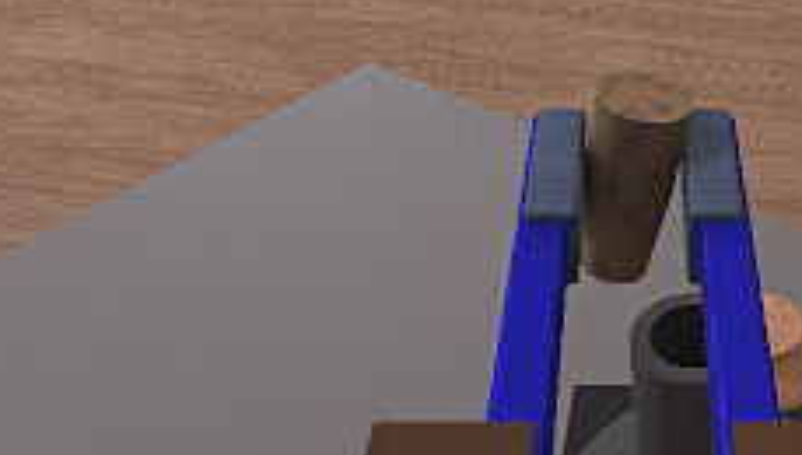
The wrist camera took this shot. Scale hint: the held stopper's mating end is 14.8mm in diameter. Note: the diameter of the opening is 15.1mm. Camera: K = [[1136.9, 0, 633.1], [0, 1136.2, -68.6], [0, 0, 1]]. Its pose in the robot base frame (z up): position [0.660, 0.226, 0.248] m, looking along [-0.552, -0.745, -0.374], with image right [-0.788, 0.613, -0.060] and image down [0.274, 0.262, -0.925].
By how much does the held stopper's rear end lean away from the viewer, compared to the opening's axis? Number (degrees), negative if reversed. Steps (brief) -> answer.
If it were straight, the held stopper would be seen about 52° from end-on
It's seen about 52° from end-on
Its rear end leans 52 - 52 = 0°
Answer: 0

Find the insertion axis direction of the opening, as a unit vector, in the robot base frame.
[0.00, 0.00, -1.00]

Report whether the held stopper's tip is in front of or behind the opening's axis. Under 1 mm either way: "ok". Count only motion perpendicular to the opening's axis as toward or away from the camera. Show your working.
Bottom at (614, 261), opening at (694, 334)
Gap along the axis ≈ 9.7 mm
Pushed straight in, it lands at (617, 307)
Its miss has a component of 32.4 px away from the viewer
Scale that way ≈ 4.09 px/mm
Offset = 32.4 / 4.09 = 7.9 mm
Answer: behind

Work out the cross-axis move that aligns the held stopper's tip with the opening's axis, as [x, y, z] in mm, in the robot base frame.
[-5.5, 13.8, 0.0]

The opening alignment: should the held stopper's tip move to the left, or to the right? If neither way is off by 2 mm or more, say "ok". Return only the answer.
right

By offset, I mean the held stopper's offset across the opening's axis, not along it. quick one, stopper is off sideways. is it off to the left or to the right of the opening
to the left
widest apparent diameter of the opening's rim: 91 px
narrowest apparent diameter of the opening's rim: 64 px
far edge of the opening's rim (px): (690, 304)
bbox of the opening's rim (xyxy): [649, 304, 739, 368]
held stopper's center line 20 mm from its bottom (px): (632, 162)
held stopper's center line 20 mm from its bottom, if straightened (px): (605, 161)
